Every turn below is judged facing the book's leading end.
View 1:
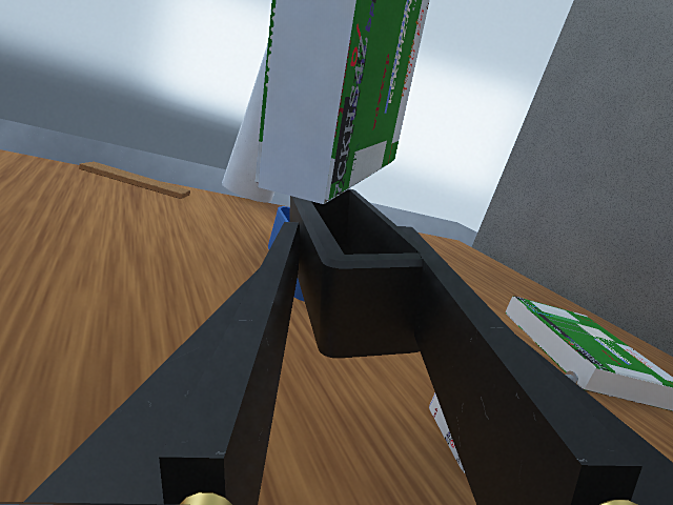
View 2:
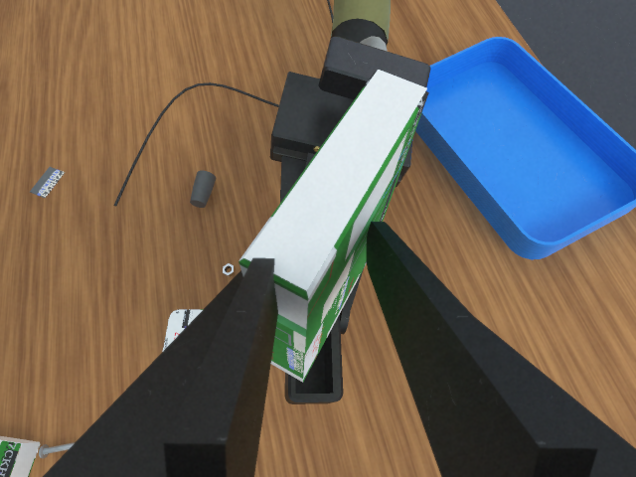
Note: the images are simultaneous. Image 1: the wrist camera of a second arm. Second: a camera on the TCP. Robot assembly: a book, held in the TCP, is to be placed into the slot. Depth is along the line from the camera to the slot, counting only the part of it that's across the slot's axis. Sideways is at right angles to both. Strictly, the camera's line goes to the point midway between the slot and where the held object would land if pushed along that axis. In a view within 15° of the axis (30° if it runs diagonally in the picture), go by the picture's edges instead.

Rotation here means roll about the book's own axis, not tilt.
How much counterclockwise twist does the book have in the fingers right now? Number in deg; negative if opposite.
28
